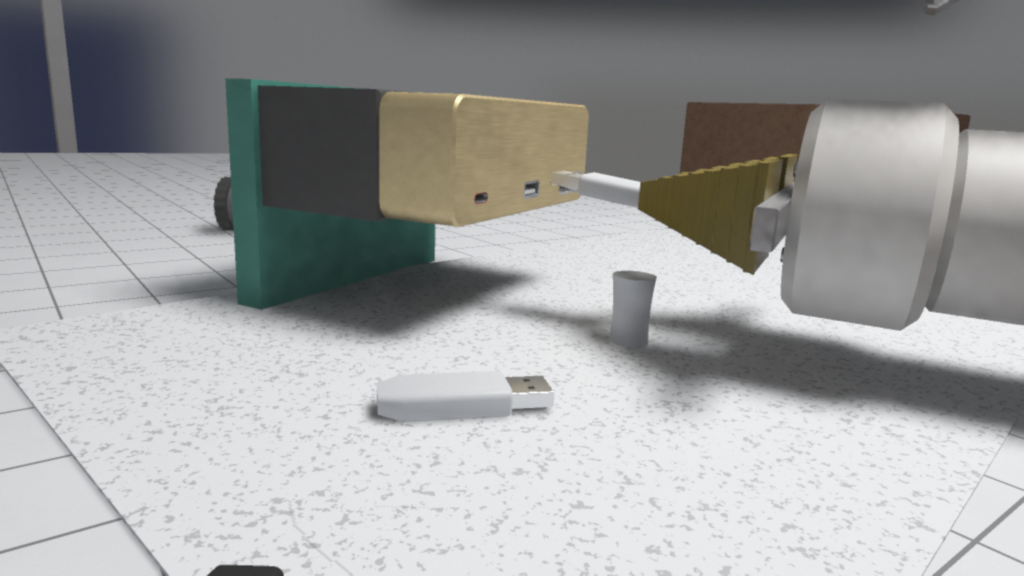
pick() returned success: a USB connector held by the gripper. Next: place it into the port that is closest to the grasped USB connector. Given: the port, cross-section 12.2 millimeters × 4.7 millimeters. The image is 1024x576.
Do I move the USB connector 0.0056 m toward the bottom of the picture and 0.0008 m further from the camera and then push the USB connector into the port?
Not yet. Tilt the USB connector's back end 6° toward the top of the picture, pivoting on its tip. Then make that move, and guide it straight in.

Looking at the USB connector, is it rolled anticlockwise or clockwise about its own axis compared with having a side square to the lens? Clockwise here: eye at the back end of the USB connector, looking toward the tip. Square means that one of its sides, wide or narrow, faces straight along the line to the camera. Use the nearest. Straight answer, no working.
anticlockwise
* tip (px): (556, 177)
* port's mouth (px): (531, 189)
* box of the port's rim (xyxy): [524, 182, 538, 196]
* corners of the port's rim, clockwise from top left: (525, 184), (538, 182), (537, 194), (524, 196)
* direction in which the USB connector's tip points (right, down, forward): [-0.89, -0.26, 0.38]
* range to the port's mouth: 27.1 cm
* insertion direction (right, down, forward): [-0.89, -0.15, 0.43]
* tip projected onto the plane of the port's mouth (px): (532, 174)
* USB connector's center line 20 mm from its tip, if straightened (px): (606, 181)
